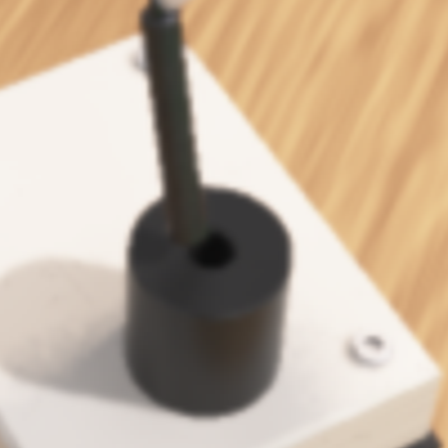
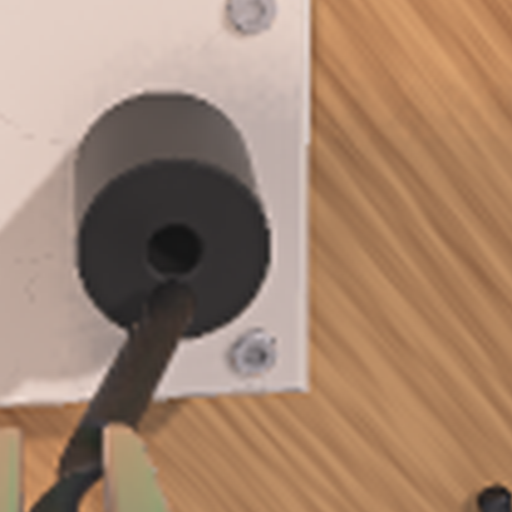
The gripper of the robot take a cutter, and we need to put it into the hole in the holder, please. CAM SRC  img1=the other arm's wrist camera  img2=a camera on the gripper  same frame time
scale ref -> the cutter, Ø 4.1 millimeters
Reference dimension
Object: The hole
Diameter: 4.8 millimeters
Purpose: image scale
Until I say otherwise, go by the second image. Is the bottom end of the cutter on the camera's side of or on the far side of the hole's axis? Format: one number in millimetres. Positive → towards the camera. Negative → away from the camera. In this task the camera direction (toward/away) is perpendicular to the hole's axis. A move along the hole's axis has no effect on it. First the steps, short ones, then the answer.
The second image: leading end at (175, 299), hole at (174, 253)
The first image: leading end at (187, 235), hole at (210, 247)
Let g be the gap along the axis, d the offset away from the second image's camera, and s the offset to the right in the second image
s ≈ -0.5 mm
In the second image it looks 3.9 mm out along the axis: 0.39 g + 0.92 d = 3.9
In the first image it looks 1.0 mm out along the axis: 0.6 g - 0.53 d - 0.6 s = 1.0
Solving: g = 3.6 mm, d = 2.7 mm
So: -2.7
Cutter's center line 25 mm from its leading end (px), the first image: (161, 29)
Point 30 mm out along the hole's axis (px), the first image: (225, 51)
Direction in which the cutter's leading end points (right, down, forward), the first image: [0.14, 0.83, 0.55]
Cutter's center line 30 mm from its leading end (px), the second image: (87, 464)
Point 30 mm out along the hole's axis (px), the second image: (199, 411)
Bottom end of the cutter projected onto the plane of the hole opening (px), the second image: (172, 282)
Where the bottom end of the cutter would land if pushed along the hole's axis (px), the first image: (186, 256)
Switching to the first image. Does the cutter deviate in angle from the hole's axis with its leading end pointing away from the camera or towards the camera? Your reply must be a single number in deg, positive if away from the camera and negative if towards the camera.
-13
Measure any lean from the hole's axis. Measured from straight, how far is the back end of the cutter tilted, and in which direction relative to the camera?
13°, away from the camera
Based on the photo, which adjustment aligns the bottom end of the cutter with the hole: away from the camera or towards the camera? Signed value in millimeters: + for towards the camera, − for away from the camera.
-1.4
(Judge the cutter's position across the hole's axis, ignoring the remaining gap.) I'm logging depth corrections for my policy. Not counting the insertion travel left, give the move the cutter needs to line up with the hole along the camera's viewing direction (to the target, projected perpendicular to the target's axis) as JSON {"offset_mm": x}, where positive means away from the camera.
{"offset_mm": 1.4}
